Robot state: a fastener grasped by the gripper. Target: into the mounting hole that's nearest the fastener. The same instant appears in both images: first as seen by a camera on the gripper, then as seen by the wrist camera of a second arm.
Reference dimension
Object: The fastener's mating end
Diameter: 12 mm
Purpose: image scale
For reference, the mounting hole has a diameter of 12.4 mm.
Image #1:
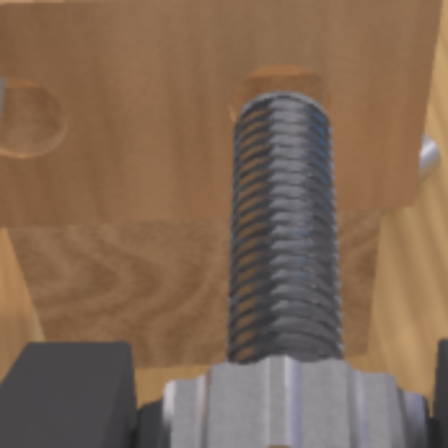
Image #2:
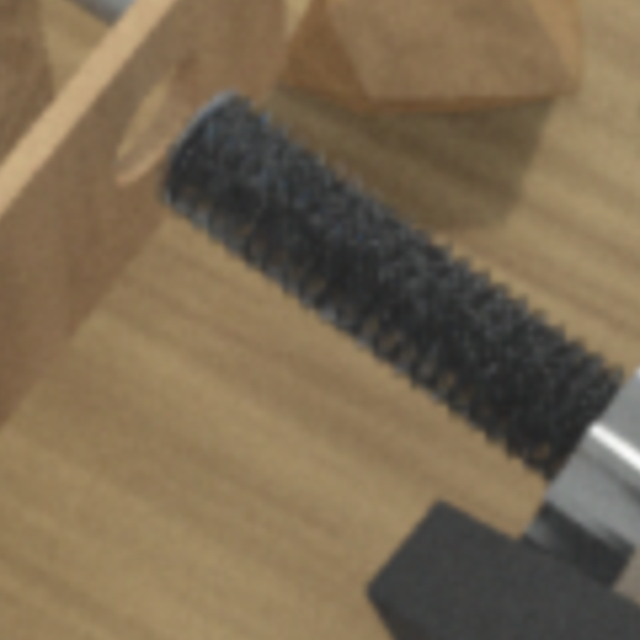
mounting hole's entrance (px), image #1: [280, 106]
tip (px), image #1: [282, 126]
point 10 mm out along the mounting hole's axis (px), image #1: [285, 162]
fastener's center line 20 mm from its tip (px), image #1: [283, 254]
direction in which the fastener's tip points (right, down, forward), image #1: [-0.01, -0.82, 0.58]
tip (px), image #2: [194, 143]
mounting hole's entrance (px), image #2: [158, 121]
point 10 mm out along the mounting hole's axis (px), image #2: [255, 182]
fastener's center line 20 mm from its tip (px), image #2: [383, 281]
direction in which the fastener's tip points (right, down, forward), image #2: [-0.78, -0.58, 0.22]
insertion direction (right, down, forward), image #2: [-0.82, -0.53, 0.23]
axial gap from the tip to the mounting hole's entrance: 3.7 mm
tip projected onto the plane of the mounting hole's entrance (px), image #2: [158, 120]
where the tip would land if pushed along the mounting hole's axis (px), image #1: [280, 106]
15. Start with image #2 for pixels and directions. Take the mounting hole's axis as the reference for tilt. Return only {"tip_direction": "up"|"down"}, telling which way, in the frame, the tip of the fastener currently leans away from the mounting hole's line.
{"tip_direction": "up"}
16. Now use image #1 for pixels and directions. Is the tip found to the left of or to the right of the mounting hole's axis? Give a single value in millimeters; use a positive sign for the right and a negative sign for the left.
0.0
